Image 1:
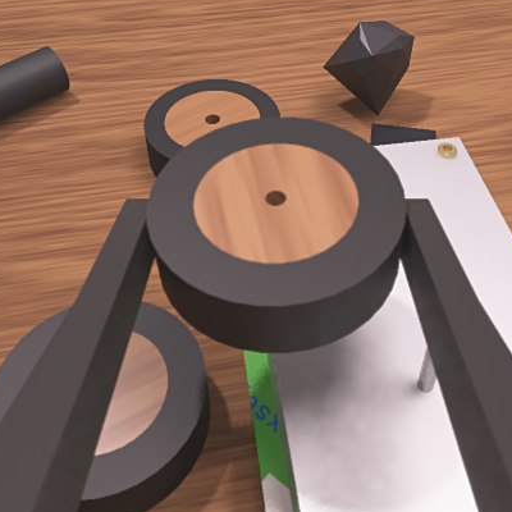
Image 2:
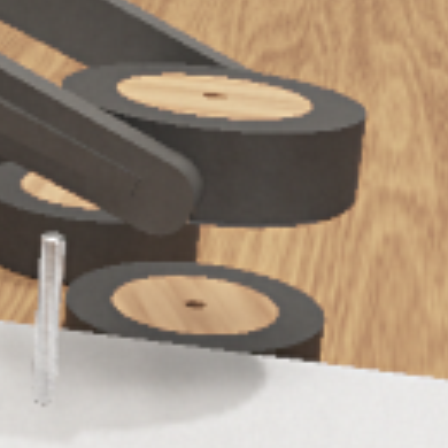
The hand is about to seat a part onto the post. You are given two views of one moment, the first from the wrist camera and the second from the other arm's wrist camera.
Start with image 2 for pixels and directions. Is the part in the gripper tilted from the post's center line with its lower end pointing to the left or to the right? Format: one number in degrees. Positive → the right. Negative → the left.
-1

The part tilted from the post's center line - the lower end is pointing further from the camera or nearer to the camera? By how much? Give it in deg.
nearer, 2°

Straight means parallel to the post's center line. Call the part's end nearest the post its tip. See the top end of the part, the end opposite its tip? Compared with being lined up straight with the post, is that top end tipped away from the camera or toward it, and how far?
Away from the camera, 2 degrees.

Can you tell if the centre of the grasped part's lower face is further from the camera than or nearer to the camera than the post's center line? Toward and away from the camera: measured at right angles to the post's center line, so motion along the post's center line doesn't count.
further

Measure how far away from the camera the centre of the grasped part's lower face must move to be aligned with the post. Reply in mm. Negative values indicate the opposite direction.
-23
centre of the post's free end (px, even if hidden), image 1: x=445, y=313
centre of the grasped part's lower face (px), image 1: x=278, y=249
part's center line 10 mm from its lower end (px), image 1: x=276, y=211
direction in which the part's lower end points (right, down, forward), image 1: [0.04, 0.75, 0.66]
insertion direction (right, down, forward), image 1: [0.00, 0.75, 0.66]
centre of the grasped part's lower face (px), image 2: x=205, y=187
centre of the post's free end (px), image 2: x=53, y=235
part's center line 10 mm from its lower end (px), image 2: x=212, y=118
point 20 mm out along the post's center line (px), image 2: x=64, y=88
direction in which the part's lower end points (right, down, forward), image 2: [-0.10, 0.95, 0.29]
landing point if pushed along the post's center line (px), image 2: x=204, y=197
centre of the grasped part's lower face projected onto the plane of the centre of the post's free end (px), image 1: x=278, y=255
